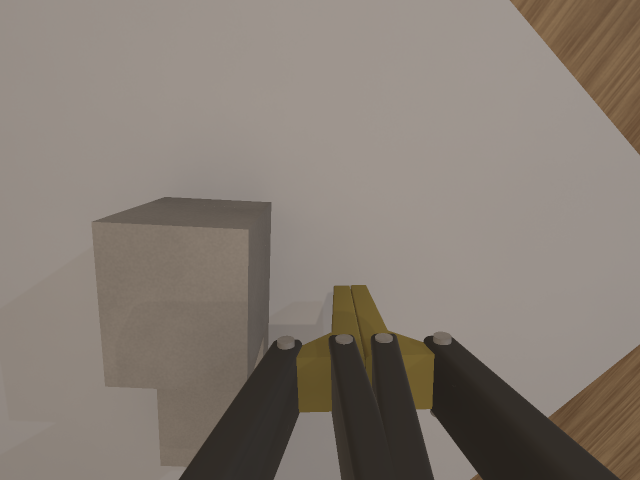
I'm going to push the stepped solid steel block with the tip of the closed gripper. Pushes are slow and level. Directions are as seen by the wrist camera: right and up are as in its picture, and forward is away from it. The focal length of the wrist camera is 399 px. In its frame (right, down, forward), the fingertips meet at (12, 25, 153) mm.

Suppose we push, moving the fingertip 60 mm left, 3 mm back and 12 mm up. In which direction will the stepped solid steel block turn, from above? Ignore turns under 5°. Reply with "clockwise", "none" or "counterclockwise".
counterclockwise
